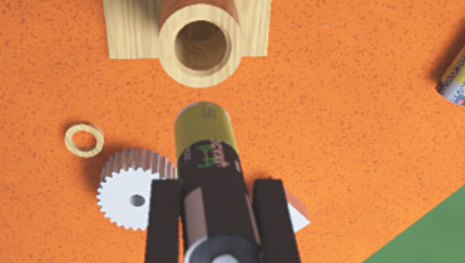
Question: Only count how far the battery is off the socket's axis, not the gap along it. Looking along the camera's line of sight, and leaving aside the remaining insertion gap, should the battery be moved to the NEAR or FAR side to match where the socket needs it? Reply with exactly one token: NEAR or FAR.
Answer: NEAR

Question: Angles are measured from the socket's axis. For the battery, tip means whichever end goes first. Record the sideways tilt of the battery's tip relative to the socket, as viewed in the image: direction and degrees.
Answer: Left, 3.5°

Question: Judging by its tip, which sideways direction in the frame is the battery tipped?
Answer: Left

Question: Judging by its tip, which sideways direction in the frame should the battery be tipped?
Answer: Right
